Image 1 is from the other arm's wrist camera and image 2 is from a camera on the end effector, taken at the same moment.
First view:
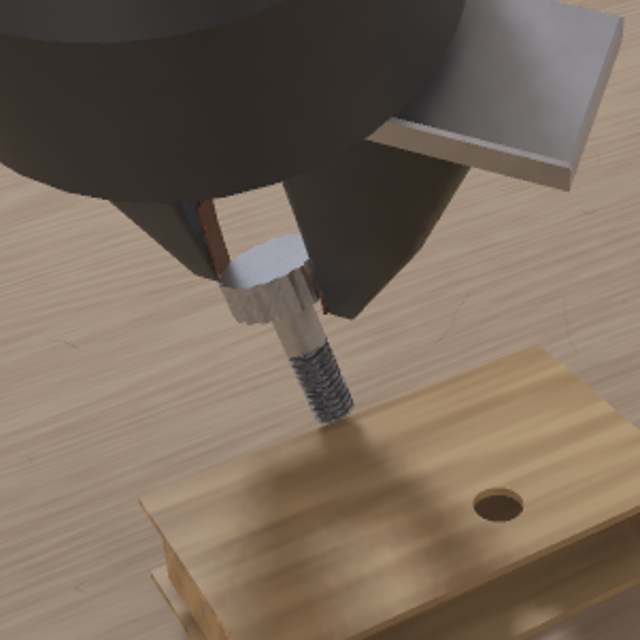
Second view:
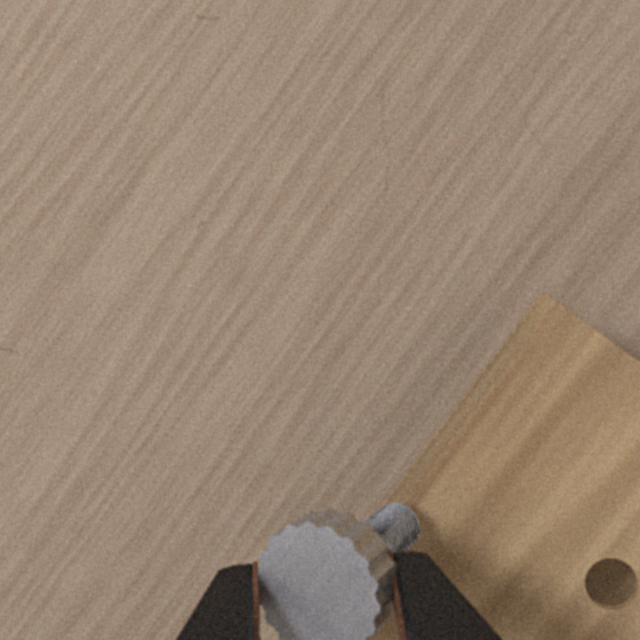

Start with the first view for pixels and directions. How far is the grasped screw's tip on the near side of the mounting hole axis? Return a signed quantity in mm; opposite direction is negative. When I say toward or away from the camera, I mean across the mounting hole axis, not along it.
-22.6

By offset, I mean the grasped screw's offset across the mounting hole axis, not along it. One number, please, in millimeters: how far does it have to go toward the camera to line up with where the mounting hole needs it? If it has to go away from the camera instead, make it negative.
+22.6 mm

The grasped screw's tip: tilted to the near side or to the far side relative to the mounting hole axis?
Near side

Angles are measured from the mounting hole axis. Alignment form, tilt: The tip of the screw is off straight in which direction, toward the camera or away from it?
The tip is off straight by 8° toward the camera.

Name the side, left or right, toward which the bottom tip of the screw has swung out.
right

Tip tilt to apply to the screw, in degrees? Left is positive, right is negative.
+18°

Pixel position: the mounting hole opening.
(498, 504)

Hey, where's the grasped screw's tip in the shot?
(335, 412)

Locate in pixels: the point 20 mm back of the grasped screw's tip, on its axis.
(294, 318)

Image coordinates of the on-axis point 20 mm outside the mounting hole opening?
(500, 411)

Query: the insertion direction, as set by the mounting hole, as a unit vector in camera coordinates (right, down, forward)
[0.02, 0.83, 0.55]

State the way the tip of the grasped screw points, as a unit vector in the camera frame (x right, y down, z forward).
[0.33, 0.85, 0.40]

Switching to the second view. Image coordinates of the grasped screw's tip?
(398, 525)

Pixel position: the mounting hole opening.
(611, 584)

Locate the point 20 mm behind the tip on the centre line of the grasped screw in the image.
(350, 564)

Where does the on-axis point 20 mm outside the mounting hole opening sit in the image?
(637, 636)

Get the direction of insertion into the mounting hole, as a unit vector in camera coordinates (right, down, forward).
[0.13, -0.01, 0.99]

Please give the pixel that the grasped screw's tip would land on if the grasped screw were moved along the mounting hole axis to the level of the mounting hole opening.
(398, 519)

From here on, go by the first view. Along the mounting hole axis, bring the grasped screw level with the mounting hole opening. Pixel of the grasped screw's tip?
(335, 424)

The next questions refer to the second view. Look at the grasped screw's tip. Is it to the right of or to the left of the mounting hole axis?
Left

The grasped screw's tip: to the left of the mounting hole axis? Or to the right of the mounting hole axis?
Left
